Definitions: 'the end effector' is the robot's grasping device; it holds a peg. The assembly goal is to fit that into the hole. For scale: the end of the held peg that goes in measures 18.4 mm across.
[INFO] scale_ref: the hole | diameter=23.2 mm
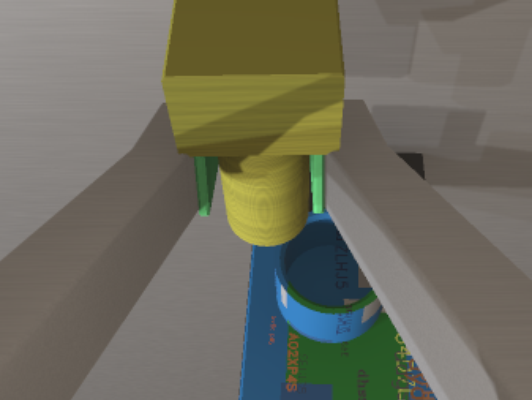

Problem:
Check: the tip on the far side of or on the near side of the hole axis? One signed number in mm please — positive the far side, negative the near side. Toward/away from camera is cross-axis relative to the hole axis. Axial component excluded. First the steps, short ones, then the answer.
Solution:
Tip at (268, 214), hole at (333, 258)
Gap along the axis ≈ 11.8 mm
Pushed straight in, it lands at (269, 240)
Its miss has a component of 17.4 px to the far side
Scale that way ≈ 3.71 px/mm
Offset = 17.4 / 3.71 = 4.7 mm
Answer: 4.7

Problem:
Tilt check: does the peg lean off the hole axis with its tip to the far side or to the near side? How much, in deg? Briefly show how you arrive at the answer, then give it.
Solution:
Tip at (268, 214)
50 mm back along its center line: (257, 50)
If it were straight, that would be at (256, 55)
The difference has a component of 4.4 px to the far side
At about 4.23 px/mm, that's 4.4 / 4.23 = 1.0 mm
Its rear end leans asin(1.0 / 50) = 1° that way, so its tip points to the near side
Answer: 1 degree to the near side
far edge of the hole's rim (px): (331, 216)
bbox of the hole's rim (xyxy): [284, 216, 381, 303]
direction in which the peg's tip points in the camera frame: [0.00, 0.63, 0.78]
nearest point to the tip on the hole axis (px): (335, 233)
